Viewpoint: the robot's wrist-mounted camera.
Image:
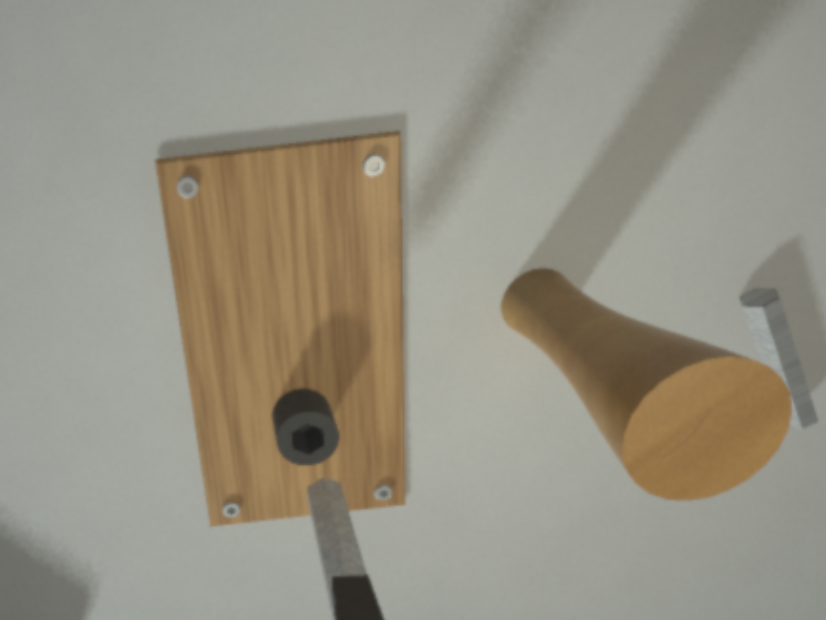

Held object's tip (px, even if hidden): (323, 490)
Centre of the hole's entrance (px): (308, 439)
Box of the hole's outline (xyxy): [291, 424, 324, 454]
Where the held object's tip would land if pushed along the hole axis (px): (313, 451)
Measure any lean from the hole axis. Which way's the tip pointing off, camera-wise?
Toward the camera.
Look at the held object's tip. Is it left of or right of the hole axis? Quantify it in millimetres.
0.4 mm right
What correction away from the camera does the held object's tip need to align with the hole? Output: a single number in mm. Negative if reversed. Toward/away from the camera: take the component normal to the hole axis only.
-3.1
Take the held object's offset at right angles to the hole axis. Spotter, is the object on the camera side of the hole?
No
